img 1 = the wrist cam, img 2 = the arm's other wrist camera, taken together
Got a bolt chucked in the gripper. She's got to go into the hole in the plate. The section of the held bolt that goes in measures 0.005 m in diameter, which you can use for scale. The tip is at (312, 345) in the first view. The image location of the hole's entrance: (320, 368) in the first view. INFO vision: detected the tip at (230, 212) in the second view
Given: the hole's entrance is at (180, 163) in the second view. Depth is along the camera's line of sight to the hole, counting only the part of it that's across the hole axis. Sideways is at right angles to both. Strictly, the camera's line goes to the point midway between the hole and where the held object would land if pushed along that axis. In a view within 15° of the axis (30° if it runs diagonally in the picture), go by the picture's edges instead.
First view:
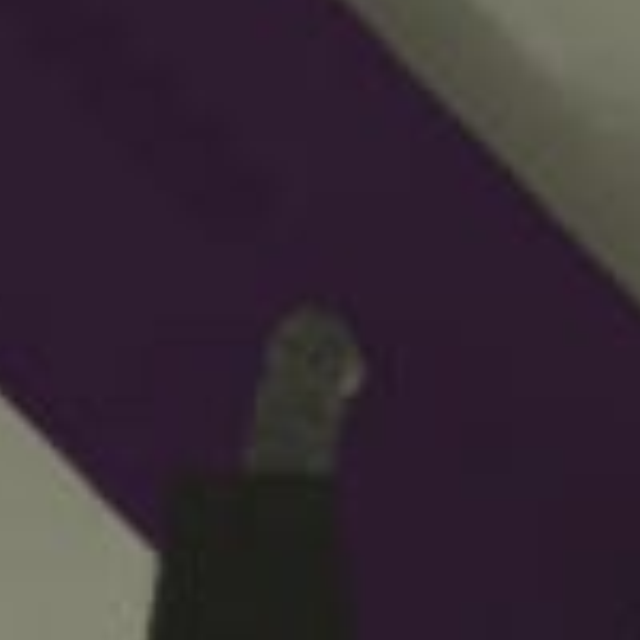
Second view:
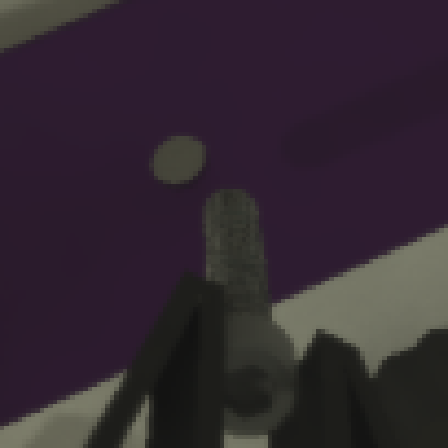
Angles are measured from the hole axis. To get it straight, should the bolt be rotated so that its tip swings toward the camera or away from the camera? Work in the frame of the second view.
Toward the camera
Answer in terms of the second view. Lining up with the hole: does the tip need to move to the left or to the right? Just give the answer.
left
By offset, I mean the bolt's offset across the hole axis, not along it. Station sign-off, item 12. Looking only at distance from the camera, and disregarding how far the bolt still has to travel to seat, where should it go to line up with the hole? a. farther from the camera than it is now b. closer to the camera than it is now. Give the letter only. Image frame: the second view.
b
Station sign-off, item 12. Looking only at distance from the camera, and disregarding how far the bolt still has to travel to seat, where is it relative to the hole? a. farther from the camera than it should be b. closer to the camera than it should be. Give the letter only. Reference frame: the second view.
a
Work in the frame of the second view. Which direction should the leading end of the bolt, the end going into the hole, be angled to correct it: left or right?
left
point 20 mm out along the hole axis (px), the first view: (277, 453)
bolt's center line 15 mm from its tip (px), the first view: (289, 457)
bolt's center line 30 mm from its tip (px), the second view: (244, 352)
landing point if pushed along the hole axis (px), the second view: (211, 179)
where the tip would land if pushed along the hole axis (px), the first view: (327, 316)
